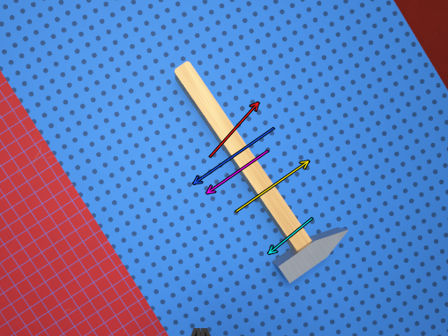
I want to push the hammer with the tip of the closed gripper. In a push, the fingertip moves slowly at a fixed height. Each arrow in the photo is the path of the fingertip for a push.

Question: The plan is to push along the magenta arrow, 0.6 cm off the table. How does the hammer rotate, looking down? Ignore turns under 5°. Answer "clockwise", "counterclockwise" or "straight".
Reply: counterclockwise
